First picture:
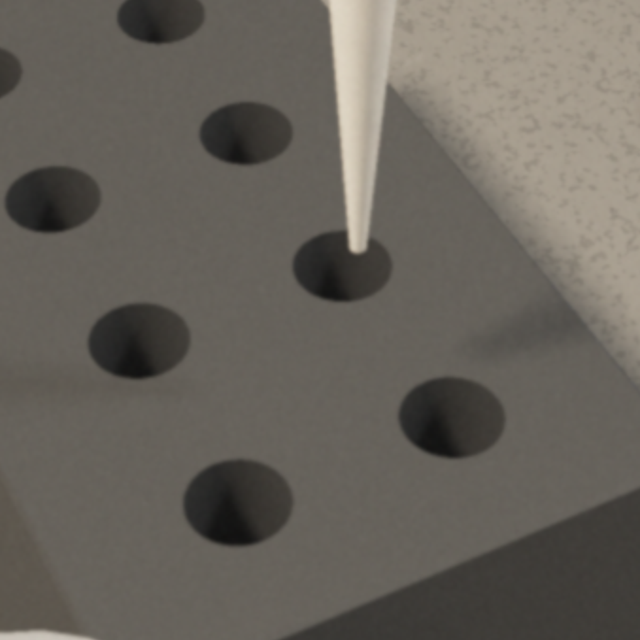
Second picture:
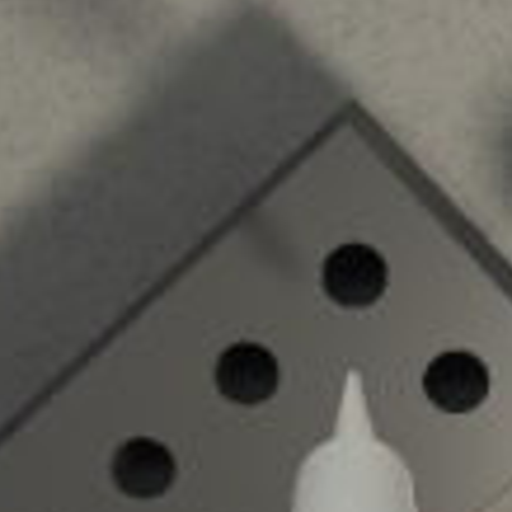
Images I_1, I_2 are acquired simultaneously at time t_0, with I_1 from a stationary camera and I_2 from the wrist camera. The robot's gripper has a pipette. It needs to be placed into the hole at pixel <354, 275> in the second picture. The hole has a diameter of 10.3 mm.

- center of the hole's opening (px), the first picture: (451, 417)
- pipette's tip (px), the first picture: (358, 246)
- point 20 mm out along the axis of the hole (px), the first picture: (461, 271)
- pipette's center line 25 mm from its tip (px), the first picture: (362, 38)
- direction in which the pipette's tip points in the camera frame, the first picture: [0.01, 0.67, 0.74]
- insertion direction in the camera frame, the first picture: [0.01, 0.70, 0.71]
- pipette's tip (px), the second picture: (353, 376)
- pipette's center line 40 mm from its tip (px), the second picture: (353, 483)
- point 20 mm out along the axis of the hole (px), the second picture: (350, 307)
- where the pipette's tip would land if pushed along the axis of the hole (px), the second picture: (357, 336)
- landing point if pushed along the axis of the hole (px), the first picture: (355, 399)

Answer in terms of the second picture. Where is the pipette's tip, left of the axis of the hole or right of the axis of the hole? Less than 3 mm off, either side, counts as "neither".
neither

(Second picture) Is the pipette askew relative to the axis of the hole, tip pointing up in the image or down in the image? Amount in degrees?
down, 1°

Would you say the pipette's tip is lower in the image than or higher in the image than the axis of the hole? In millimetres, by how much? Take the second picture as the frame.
lower, 9.5 mm

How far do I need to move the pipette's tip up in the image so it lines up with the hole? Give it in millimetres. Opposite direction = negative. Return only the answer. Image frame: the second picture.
9.5

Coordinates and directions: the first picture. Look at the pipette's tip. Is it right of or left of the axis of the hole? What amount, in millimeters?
left, 9.3 mm
